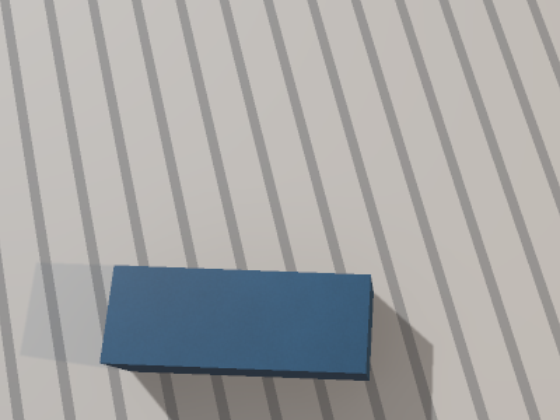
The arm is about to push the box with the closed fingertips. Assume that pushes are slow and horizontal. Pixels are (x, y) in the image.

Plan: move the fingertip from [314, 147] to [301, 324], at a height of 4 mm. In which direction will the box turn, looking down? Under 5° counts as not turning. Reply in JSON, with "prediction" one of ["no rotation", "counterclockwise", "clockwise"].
{"prediction": "clockwise"}

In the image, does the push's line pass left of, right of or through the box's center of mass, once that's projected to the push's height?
Right of it

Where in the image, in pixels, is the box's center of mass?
[246, 325]

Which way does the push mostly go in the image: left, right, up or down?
down
